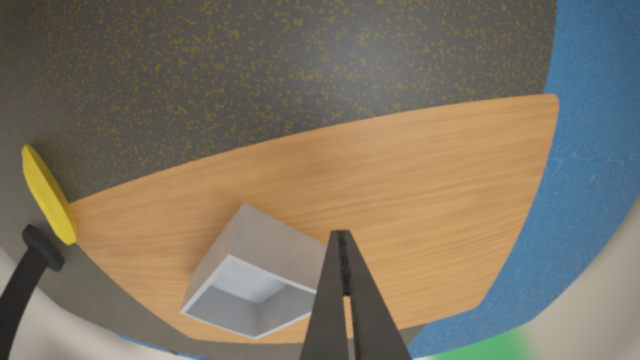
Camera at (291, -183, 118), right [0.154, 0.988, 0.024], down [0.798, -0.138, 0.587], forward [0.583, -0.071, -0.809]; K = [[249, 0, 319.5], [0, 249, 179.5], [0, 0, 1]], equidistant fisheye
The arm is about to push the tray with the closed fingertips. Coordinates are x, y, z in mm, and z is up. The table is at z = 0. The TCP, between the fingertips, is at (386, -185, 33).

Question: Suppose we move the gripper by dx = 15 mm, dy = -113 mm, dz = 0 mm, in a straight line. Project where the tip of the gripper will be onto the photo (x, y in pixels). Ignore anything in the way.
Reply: (172, 261)

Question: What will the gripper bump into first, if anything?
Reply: The tray

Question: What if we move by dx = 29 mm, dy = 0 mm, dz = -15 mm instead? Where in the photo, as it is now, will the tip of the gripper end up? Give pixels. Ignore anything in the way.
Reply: (342, 245)

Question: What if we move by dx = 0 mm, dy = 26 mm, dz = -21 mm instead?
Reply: (381, 198)

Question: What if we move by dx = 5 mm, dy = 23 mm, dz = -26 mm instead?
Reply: (374, 199)

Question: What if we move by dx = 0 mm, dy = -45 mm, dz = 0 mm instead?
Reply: (255, 241)

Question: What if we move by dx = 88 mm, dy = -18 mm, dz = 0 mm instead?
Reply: (327, 307)

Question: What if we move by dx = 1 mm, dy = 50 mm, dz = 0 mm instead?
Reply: (432, 219)

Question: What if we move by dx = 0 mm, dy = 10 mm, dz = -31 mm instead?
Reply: (352, 191)

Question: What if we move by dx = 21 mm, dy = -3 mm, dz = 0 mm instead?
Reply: (338, 257)
